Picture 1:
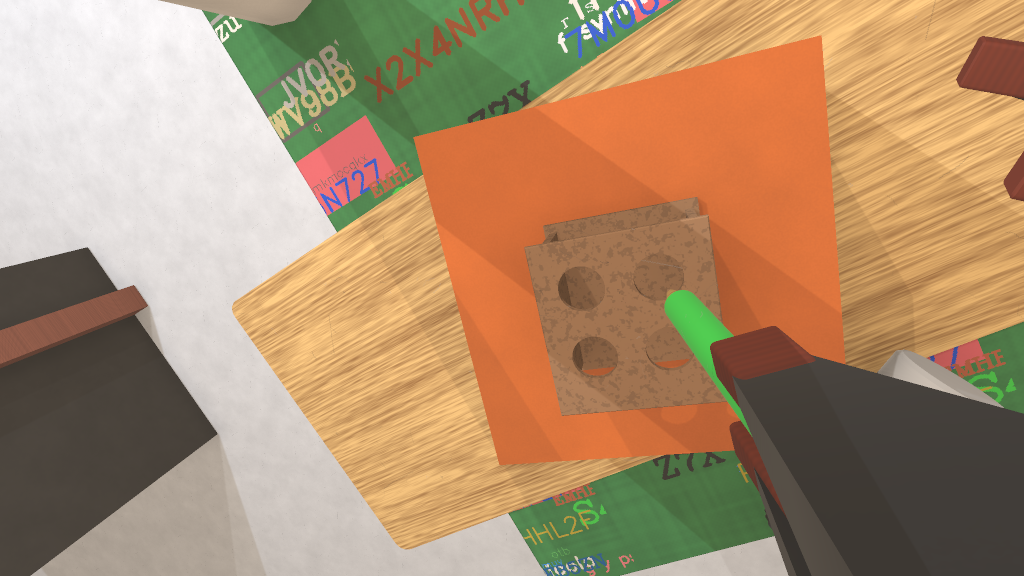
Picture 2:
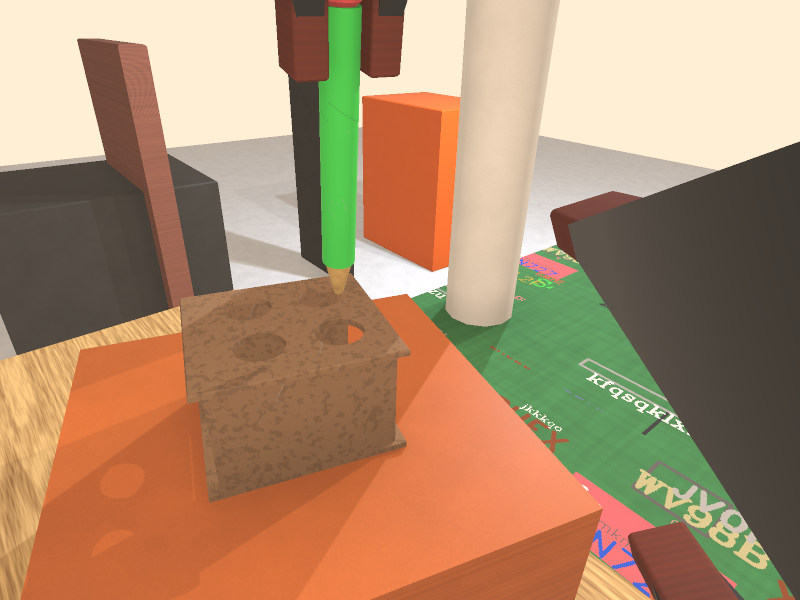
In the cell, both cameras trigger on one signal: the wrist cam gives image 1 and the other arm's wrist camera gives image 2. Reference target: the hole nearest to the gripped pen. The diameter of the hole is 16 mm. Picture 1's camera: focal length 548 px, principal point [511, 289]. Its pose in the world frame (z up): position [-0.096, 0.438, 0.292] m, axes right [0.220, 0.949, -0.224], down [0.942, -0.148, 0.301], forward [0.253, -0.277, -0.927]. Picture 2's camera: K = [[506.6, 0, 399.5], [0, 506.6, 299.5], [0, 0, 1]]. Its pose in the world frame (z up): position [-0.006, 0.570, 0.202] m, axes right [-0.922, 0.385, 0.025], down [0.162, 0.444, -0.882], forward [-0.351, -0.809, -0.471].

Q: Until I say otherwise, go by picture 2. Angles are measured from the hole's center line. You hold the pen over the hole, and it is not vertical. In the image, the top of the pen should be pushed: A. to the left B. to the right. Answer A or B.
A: A

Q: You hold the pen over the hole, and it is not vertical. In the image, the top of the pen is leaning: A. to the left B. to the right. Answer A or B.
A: B

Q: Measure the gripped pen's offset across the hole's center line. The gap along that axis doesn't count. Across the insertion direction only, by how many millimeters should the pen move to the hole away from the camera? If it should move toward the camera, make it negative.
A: +2.6 mm

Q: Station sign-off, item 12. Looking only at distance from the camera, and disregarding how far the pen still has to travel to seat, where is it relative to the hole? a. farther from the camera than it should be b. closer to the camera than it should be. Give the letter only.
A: b

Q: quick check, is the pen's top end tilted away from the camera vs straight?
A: no

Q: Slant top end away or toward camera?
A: away
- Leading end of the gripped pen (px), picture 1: [668, 290]
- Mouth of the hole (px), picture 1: [658, 277]
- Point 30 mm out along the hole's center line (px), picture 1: [661, 308]
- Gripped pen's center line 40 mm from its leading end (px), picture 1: [708, 339]
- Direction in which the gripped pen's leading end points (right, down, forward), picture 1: [0.04, -0.29, 0.96]
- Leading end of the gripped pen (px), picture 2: [338, 301]
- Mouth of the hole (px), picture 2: [339, 331]
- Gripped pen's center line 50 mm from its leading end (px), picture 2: [339, 144]
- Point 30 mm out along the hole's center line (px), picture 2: [336, 245]
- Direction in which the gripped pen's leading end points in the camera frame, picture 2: [-0.08, 0.78, 0.62]
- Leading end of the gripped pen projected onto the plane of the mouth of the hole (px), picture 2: [339, 335]
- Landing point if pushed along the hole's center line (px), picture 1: [666, 278]

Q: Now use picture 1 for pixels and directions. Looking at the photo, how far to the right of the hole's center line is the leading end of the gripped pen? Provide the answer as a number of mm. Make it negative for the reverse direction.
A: 2.5

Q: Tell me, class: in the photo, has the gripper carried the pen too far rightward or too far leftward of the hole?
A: It has carried it too far rightward.
